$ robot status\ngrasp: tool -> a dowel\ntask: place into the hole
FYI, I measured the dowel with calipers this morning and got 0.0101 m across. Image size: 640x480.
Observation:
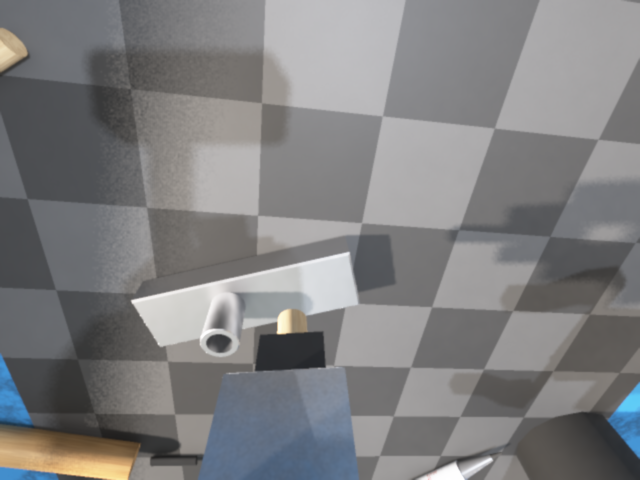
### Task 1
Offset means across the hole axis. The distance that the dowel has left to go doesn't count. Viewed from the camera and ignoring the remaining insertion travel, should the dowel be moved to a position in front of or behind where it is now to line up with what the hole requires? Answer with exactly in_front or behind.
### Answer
behind

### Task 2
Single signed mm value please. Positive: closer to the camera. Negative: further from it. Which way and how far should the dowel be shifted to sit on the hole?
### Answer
-34.8

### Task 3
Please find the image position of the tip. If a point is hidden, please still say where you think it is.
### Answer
(292, 319)

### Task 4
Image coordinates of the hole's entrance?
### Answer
(219, 343)

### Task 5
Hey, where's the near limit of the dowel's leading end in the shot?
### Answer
(294, 308)

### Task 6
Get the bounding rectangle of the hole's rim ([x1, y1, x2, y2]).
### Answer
[206, 334, 233, 353]

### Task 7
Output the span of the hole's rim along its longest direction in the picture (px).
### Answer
27

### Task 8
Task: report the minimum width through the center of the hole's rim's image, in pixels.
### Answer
19

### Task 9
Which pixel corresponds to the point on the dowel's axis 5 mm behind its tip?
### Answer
(292, 329)

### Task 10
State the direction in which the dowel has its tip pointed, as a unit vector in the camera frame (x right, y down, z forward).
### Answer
[-0.07, -0.51, 0.86]

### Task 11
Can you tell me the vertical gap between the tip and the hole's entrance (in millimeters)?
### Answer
18.6

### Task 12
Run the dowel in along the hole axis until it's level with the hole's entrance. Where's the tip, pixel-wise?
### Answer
(292, 287)
